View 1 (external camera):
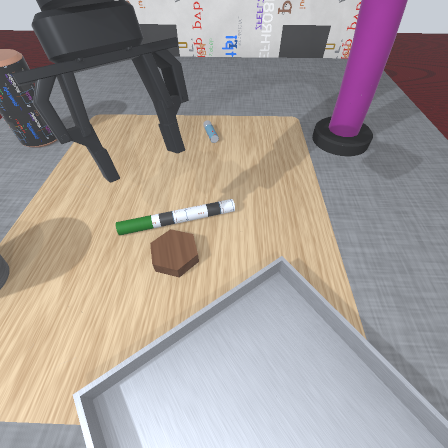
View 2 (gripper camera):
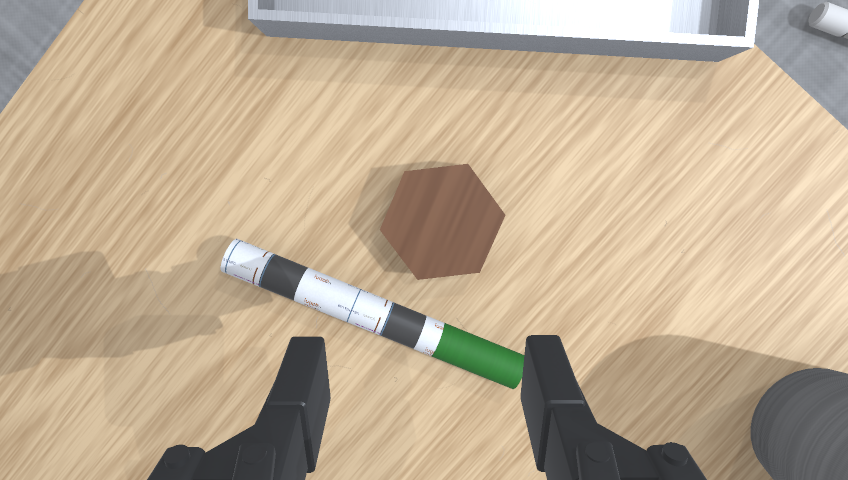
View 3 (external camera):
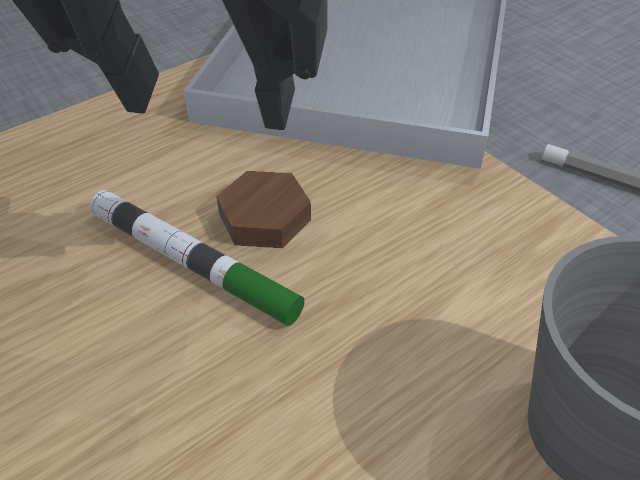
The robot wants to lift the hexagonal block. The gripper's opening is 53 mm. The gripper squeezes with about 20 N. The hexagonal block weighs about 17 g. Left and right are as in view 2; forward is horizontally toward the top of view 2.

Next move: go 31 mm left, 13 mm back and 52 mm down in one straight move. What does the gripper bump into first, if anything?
Nothing
